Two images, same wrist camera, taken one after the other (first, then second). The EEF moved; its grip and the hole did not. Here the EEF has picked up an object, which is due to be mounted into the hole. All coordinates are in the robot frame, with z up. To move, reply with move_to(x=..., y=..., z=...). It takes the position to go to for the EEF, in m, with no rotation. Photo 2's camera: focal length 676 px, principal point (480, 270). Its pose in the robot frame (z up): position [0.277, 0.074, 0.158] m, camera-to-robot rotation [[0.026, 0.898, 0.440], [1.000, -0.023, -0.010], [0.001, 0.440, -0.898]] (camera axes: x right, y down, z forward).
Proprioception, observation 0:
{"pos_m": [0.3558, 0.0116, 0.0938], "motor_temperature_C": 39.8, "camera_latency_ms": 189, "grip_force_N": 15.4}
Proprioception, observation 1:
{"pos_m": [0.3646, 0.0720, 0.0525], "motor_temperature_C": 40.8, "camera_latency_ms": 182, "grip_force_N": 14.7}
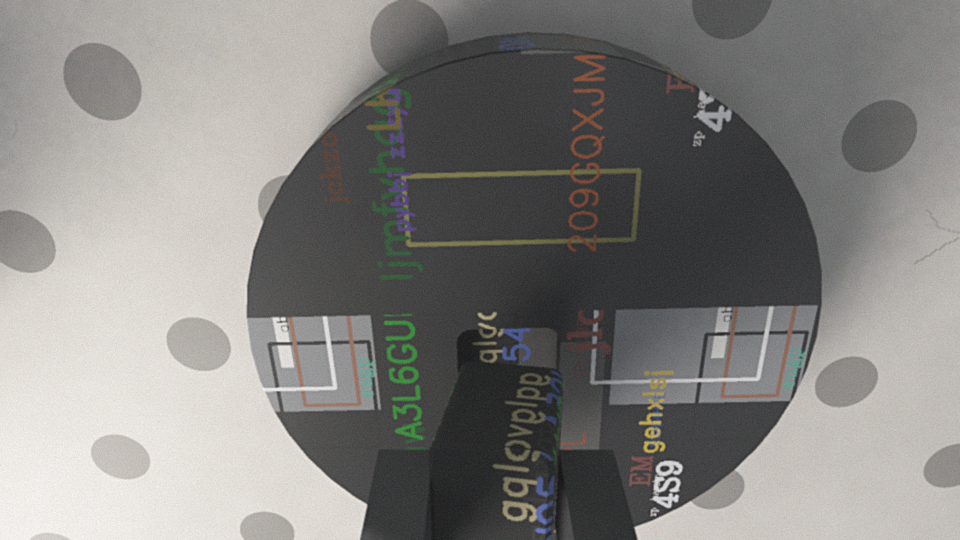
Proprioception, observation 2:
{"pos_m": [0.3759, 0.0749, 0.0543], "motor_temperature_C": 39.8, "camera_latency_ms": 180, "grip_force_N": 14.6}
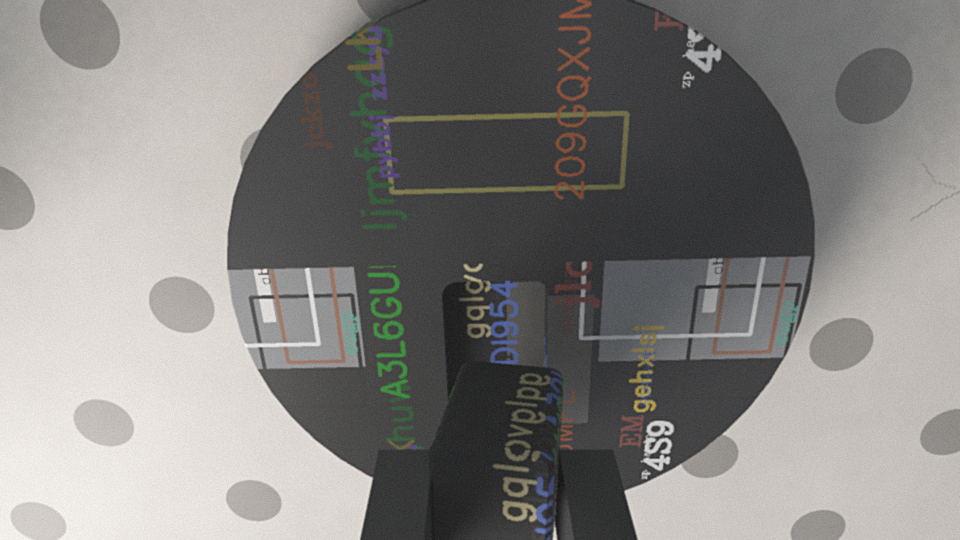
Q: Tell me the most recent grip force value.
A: 14.6 N

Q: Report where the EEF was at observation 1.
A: [0.3646, 0.0720, 0.0525]
